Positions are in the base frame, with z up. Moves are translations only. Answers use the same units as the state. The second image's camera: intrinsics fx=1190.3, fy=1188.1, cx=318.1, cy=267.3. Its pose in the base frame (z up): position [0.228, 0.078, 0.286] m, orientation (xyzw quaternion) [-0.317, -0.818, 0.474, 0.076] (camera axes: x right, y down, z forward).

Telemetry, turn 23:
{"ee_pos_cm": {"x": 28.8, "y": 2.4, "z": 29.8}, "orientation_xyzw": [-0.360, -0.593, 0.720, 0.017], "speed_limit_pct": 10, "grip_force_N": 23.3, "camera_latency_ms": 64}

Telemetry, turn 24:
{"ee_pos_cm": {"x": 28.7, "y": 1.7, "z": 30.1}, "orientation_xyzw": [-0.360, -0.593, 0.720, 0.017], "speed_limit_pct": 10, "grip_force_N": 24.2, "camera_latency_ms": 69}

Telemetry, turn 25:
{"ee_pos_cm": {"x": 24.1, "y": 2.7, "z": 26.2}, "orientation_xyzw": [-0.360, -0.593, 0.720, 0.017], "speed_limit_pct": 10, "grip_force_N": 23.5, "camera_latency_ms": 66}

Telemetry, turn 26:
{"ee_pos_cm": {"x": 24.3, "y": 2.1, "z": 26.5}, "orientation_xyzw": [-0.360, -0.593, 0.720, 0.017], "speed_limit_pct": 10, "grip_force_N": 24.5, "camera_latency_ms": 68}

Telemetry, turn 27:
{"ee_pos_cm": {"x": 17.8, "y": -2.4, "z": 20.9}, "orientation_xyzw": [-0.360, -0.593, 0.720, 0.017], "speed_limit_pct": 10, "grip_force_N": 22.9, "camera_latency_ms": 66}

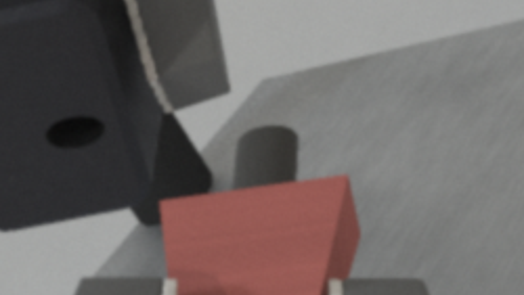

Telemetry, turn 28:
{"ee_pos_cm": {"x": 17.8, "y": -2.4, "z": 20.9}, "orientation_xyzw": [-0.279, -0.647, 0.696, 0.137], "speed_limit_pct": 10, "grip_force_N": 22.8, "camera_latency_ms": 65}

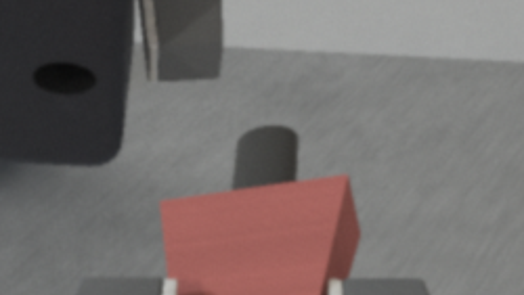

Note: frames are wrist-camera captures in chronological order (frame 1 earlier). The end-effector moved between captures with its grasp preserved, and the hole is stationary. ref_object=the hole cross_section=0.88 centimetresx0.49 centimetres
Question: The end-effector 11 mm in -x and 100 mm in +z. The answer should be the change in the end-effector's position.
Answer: {"x": -1.1, "y": 0.0, "z": 10.0}
